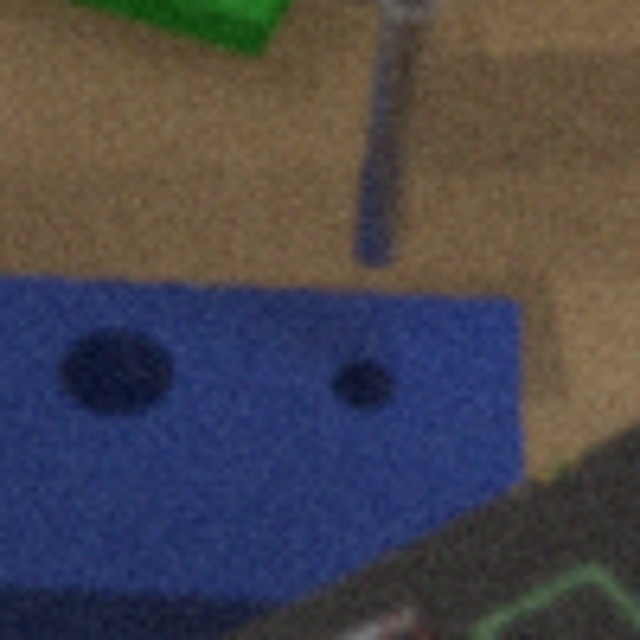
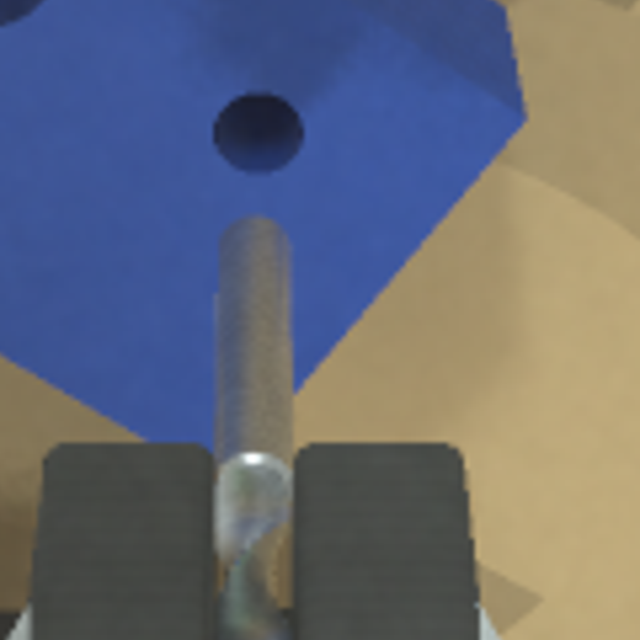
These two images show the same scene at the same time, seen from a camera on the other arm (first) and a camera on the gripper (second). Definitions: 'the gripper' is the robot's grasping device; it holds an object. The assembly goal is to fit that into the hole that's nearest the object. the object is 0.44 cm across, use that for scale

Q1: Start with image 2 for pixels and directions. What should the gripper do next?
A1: It's lined up and straight, so push it straight in.
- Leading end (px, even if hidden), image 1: (376,254)
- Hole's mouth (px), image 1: (364,385)
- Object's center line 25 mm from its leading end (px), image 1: (407,16)
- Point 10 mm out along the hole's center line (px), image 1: (375,304)
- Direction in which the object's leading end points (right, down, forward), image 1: [0.01, 0.51, 0.86]
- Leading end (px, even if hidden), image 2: (254,243)
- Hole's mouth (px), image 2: (258,133)
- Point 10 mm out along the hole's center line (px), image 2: (258,205)
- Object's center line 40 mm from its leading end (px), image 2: (254,637)
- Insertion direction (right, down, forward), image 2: [0.00, -0.54, 0.84]
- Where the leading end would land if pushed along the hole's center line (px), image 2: (253,128)
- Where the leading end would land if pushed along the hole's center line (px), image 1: (358,383)
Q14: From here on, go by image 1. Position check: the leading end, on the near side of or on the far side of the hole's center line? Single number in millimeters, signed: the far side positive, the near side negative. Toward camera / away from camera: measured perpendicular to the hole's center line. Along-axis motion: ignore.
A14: 0
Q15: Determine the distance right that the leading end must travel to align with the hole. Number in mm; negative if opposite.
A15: 0
